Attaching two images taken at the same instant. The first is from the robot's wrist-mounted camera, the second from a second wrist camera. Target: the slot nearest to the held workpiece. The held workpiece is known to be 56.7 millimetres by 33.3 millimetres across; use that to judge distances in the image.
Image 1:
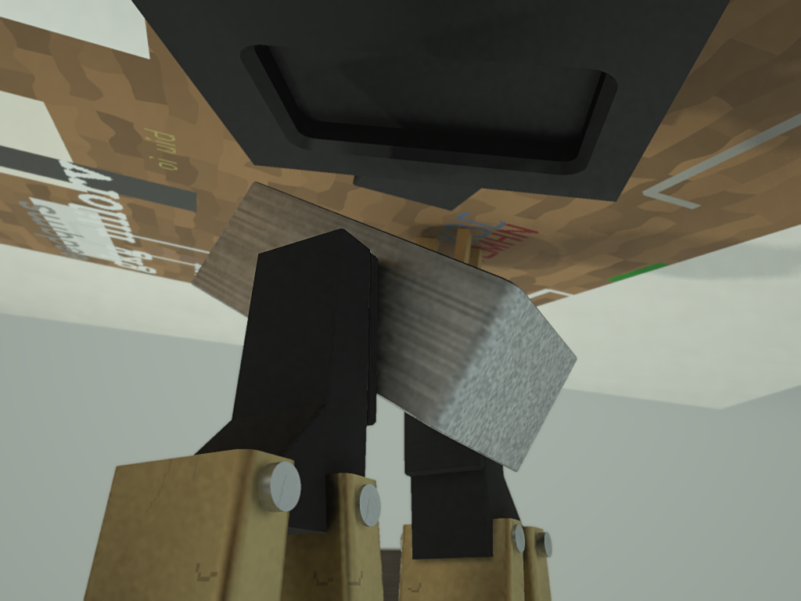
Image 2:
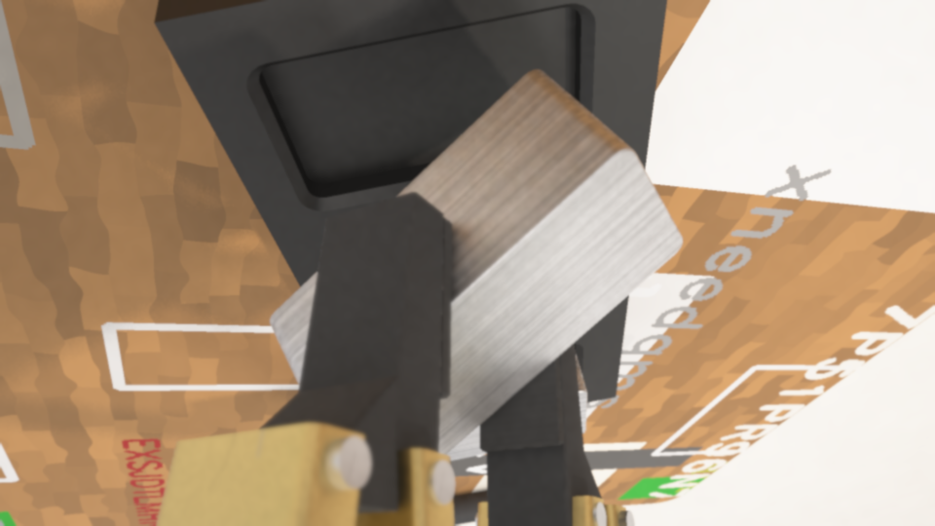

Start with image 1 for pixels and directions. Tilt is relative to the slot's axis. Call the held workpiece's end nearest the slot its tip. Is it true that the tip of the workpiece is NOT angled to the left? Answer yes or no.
yes
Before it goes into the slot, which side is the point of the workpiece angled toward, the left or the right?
It's angled toward the right.
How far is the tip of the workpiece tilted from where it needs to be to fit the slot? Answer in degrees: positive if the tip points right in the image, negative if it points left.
+21°
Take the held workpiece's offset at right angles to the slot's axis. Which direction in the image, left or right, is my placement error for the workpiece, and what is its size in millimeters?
Right, 1.1 mm
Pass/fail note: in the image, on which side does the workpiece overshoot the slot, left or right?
Right
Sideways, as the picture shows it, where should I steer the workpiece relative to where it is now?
Further left
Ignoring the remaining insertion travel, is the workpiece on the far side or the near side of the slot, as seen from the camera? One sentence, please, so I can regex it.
It is on the near side.
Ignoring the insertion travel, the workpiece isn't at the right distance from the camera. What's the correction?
Move it farther from the camera.
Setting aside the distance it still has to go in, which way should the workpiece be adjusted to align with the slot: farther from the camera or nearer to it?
Farther
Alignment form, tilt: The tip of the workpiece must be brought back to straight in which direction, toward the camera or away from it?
The tip must be brought back 5° away from the camera.
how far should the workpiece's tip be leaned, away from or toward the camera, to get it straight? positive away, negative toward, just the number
+5°
